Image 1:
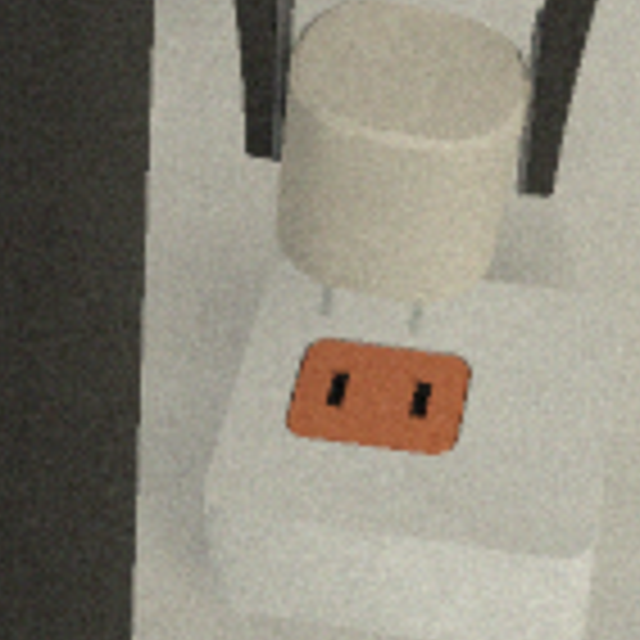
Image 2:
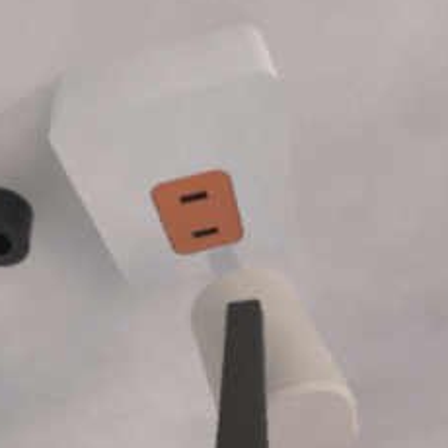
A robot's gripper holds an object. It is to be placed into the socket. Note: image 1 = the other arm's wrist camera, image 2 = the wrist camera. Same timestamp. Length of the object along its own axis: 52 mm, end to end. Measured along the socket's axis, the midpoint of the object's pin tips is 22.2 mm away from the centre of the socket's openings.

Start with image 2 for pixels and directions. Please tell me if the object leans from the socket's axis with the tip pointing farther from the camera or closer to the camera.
farther
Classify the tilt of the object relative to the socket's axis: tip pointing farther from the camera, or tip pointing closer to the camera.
farther
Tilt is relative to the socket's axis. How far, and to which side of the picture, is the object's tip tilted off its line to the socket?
8° to the left
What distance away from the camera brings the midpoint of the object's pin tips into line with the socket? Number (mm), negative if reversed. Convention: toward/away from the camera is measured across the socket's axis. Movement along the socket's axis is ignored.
0
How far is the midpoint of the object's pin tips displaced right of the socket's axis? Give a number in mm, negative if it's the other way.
4
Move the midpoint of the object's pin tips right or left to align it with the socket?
left
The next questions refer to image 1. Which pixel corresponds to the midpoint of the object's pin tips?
[372, 309]
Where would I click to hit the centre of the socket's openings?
[379, 394]
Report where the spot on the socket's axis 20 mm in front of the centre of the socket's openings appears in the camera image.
[378, 301]
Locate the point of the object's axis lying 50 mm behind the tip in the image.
[409, 79]
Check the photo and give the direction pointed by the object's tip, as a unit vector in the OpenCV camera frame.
[-0.08, 0.62, 0.78]
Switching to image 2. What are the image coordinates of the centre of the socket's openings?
[199, 215]
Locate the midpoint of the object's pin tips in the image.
[225, 271]
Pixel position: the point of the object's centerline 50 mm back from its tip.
[293, 434]
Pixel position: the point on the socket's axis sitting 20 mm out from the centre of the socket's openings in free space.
[208, 268]
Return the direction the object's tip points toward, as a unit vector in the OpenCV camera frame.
[-0.28, -0.66, 0.69]
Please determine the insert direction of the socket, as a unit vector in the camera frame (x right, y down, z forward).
[-0.16, -0.78, 0.60]
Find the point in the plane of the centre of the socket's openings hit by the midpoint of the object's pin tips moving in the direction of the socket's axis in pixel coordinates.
[214, 212]
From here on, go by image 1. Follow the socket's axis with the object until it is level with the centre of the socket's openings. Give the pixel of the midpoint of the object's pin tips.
[373, 413]
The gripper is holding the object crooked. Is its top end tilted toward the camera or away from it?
toward
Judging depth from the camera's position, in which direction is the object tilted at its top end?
Toward the camera's position
